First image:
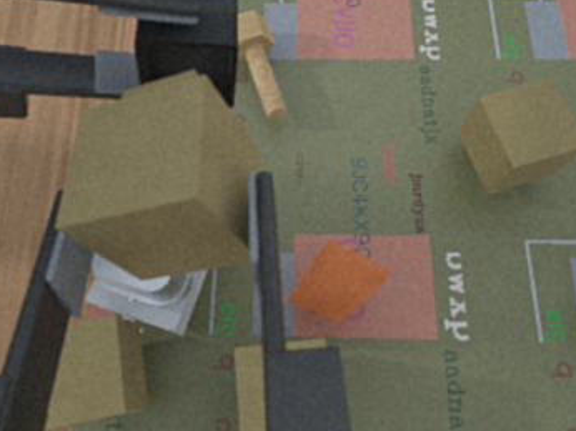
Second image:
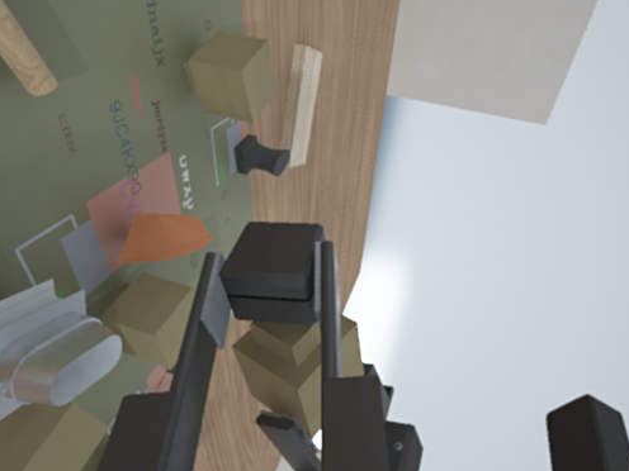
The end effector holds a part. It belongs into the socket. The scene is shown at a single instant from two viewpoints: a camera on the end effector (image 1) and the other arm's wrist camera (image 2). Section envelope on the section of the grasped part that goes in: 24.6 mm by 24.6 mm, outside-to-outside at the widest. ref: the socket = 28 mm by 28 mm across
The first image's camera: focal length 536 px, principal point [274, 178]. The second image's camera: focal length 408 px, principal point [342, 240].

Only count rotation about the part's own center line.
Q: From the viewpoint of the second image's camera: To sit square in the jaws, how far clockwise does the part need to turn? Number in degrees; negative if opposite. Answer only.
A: -17

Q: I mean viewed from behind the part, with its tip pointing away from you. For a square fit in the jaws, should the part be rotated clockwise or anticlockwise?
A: Clockwise

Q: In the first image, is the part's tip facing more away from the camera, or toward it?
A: Away

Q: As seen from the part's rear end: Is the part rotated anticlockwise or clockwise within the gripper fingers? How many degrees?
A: Anticlockwise, 17°

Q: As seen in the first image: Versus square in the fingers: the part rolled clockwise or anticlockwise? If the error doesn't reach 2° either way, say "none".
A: Anticlockwise

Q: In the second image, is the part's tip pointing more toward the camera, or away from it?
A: Toward
